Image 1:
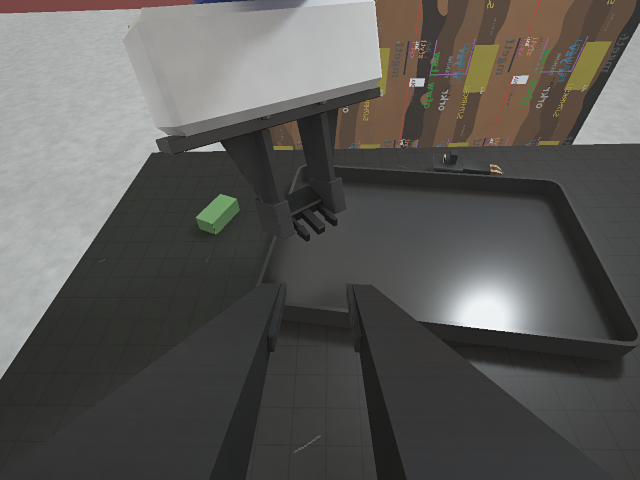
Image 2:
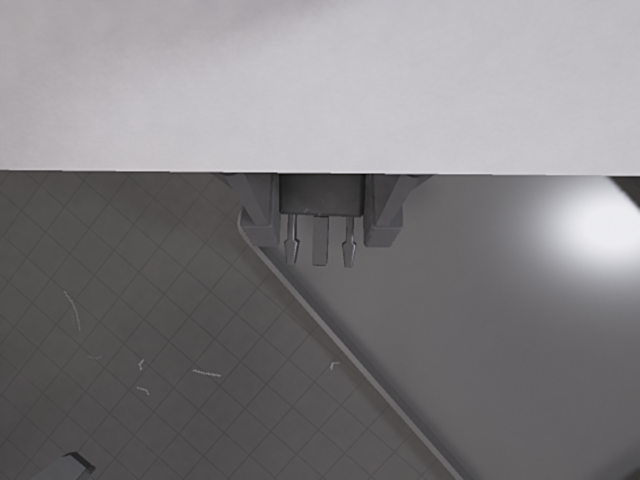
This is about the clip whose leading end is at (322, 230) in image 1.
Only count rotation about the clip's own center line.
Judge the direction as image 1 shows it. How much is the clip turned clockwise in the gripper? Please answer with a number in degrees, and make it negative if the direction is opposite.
-6
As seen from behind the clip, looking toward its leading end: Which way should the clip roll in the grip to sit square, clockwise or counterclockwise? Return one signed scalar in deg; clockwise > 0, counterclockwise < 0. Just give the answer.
-6
